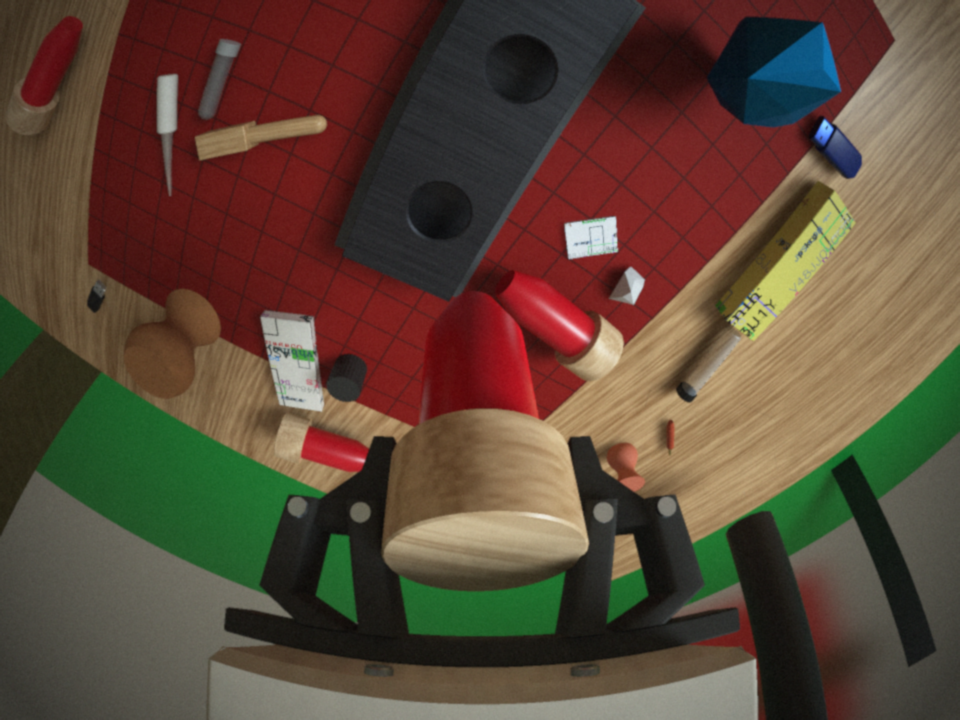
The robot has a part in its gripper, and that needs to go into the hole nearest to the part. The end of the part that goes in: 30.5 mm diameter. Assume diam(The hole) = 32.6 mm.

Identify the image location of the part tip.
(473, 313)
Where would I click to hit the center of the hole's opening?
(439, 212)
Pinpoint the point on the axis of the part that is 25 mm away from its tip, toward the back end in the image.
(475, 360)
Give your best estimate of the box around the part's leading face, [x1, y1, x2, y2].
[447, 291, 498, 333]
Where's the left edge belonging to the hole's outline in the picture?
(408, 208)
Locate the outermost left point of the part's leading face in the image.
(447, 310)
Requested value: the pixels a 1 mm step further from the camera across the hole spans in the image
1.8
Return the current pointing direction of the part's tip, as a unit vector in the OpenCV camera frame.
[-0.04, -0.64, 0.77]
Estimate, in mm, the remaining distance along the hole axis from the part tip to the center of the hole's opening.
87 mm
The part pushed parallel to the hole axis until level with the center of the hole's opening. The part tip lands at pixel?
(476, 220)
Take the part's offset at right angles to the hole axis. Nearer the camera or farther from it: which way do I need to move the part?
Nearer the camera.
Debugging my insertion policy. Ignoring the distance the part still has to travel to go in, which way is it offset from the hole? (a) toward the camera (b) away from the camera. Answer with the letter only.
b
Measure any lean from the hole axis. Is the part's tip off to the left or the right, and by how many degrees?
The left, 2°
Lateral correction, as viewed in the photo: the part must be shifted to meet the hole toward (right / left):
Left
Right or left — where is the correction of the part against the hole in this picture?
Left
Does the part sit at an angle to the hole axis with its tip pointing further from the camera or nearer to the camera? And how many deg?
further, 1°
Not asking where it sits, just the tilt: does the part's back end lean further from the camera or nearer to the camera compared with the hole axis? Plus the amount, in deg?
nearer, 1°
